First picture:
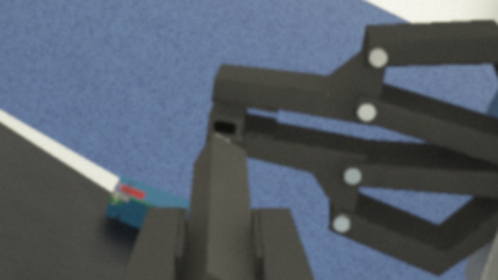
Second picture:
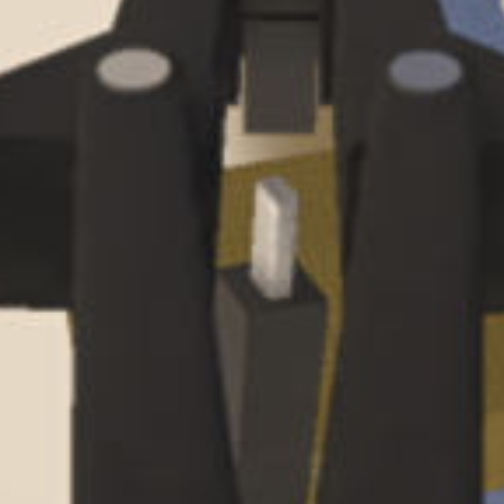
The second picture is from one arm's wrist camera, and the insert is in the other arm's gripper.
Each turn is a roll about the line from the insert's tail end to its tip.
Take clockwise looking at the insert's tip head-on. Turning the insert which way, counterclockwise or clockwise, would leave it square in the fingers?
Clockwise
